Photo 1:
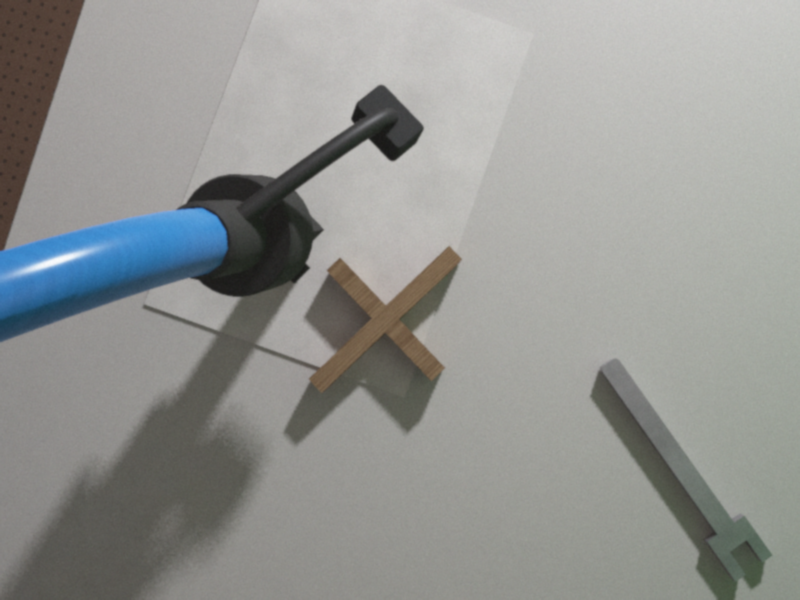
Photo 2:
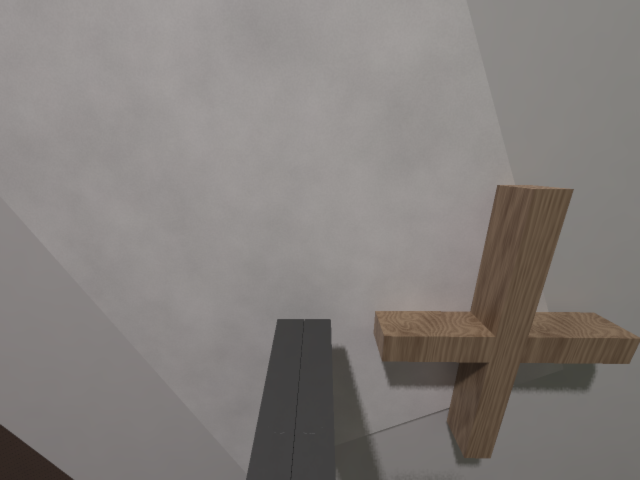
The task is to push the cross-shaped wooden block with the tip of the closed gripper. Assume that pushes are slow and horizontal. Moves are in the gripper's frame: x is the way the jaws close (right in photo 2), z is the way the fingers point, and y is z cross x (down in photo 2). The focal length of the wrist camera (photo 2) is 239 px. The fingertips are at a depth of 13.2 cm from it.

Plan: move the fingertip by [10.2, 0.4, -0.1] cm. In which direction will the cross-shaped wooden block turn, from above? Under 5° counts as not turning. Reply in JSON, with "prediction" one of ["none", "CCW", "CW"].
{"prediction": "none"}

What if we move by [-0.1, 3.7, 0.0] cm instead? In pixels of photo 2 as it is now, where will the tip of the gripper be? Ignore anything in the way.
[305, 366]
